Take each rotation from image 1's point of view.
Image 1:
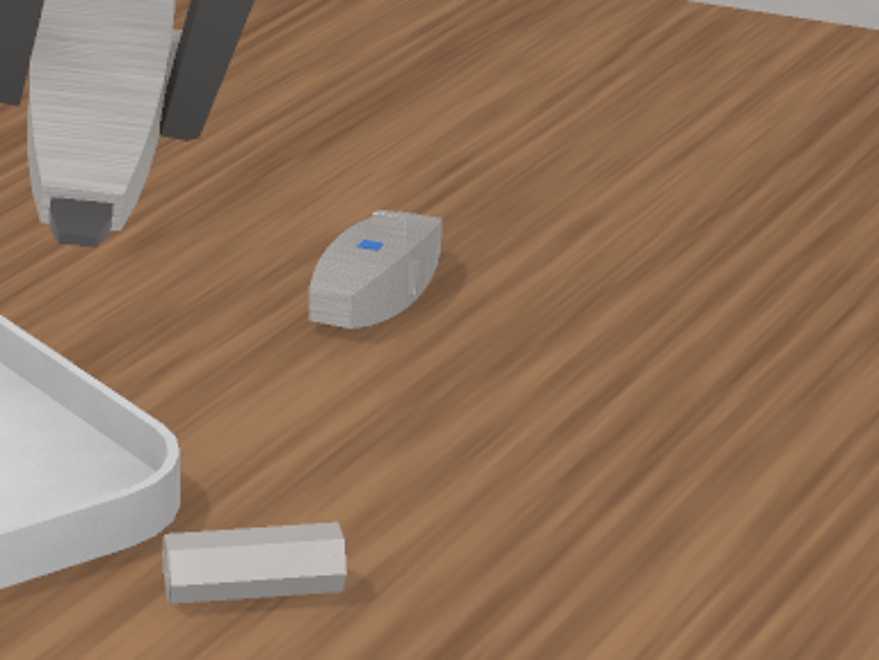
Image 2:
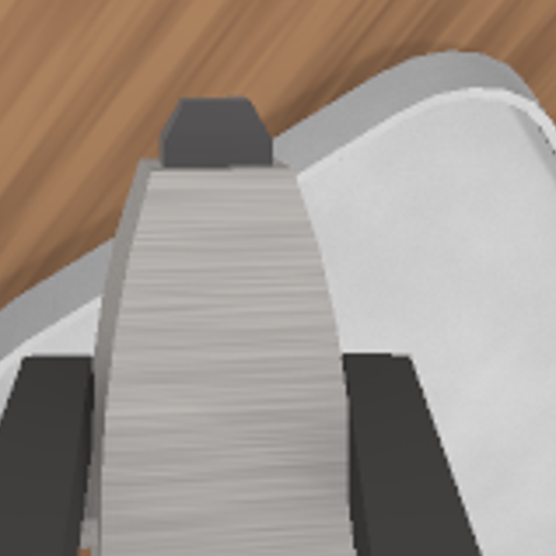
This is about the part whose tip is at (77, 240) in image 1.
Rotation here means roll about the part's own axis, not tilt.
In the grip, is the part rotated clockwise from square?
no
